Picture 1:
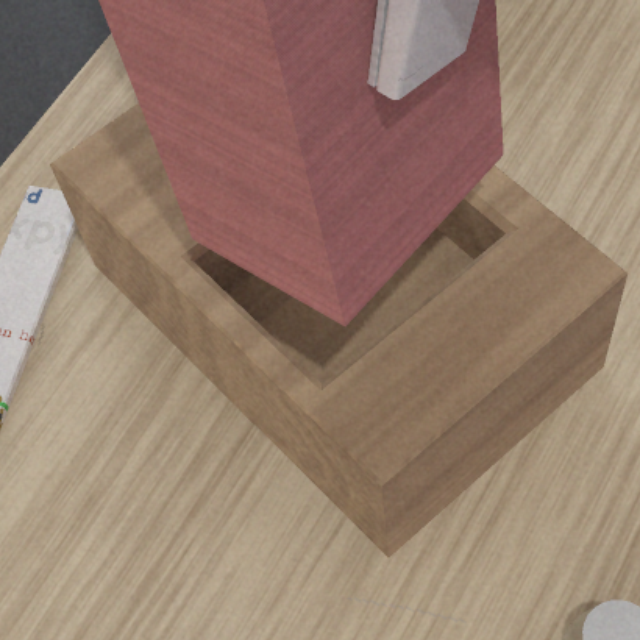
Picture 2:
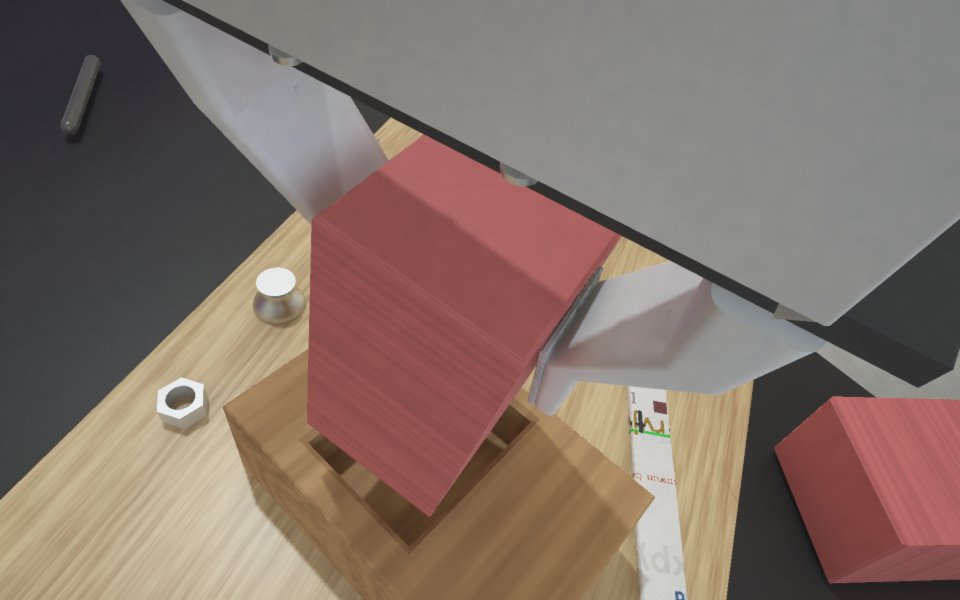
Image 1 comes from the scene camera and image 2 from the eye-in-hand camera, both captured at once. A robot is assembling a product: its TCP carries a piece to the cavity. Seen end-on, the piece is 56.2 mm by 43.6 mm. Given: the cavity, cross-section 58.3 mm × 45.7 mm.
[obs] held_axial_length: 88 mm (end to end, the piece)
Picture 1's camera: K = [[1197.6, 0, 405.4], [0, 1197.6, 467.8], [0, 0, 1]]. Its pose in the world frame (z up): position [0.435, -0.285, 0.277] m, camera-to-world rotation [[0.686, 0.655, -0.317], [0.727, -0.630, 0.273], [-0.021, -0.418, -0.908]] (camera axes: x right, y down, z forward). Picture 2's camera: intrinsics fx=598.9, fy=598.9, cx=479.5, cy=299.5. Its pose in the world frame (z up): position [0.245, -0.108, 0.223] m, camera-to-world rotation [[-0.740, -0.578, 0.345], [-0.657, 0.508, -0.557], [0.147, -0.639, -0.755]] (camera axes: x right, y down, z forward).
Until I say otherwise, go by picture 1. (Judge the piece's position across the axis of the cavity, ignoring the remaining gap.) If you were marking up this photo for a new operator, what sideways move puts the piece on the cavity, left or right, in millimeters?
Left, 0.9 mm

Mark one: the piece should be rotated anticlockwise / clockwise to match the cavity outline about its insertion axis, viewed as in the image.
clockwise

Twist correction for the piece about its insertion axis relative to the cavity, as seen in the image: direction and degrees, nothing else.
clockwise 9°

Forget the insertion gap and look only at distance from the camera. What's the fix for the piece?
Move it away from the camera.

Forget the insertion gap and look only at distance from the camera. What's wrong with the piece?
Too close to the camera.

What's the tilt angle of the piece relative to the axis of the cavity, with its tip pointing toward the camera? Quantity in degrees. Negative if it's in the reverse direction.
6

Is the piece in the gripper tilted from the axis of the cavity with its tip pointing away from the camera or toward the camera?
Toward

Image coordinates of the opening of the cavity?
(349, 242)

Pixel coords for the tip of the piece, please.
(349, 199)

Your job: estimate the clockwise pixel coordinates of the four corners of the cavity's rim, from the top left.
(192, 256), (375, 119), (506, 228), (321, 379)

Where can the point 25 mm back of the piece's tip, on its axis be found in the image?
(331, 114)

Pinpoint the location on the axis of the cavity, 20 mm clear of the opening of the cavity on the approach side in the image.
(344, 188)

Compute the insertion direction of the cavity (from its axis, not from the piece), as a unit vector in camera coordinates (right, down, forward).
[0.02, 0.42, 0.91]

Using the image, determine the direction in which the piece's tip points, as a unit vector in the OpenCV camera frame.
[0.11, 0.50, 0.86]

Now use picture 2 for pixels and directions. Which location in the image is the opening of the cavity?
(424, 429)

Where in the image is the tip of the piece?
(425, 399)

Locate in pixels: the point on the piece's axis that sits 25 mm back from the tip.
(440, 360)

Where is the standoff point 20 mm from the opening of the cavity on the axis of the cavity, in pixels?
(429, 397)

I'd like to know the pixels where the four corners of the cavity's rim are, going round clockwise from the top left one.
(307, 440), (436, 339), (532, 419), (409, 544)

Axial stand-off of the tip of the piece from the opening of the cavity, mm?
17.4 mm

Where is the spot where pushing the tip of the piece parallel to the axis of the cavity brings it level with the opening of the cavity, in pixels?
(421, 426)

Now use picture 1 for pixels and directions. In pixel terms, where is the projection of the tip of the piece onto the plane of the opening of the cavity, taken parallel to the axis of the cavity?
(354, 246)
